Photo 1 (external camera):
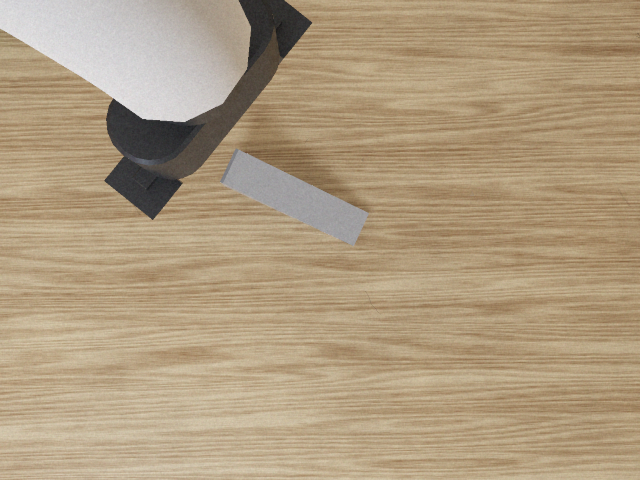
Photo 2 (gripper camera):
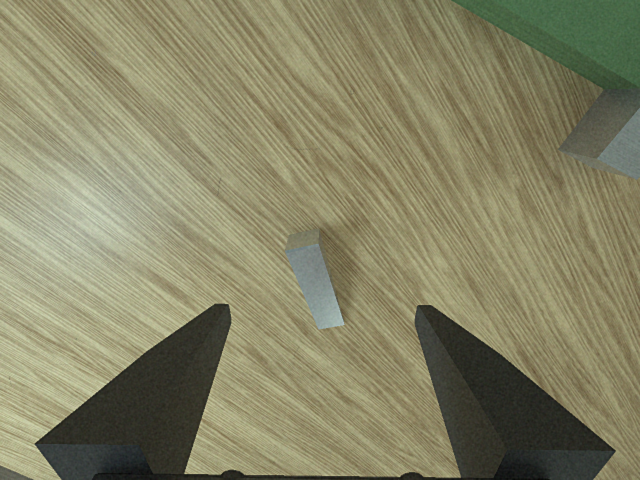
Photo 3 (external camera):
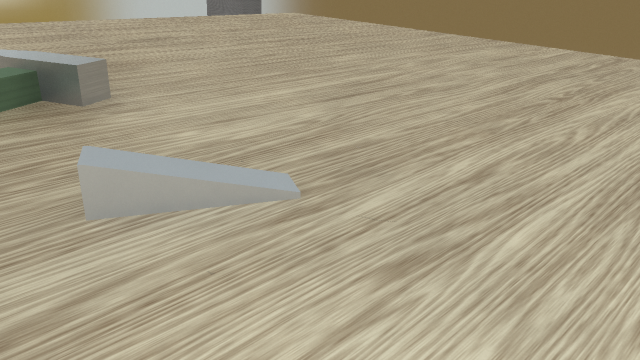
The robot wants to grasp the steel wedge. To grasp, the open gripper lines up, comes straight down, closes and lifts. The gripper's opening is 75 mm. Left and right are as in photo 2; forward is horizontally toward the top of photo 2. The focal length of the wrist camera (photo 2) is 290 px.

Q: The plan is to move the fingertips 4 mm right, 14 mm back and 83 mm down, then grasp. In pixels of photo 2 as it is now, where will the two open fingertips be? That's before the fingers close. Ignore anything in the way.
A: (274, 246) and (384, 247)

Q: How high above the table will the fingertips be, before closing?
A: 11 mm

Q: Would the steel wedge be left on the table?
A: No.
